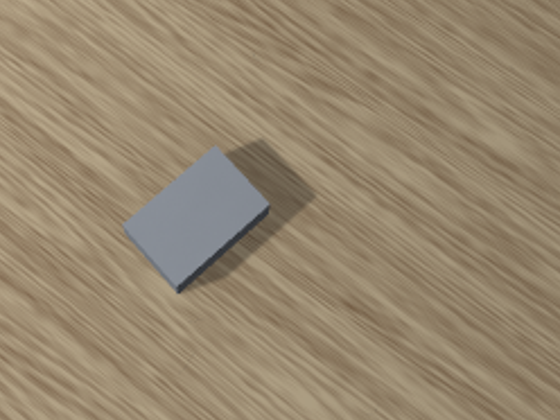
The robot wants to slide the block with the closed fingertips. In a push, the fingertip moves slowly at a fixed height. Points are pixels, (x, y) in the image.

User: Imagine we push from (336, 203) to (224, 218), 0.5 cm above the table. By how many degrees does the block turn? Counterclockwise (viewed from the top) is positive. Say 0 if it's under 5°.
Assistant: 0

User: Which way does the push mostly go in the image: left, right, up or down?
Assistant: left
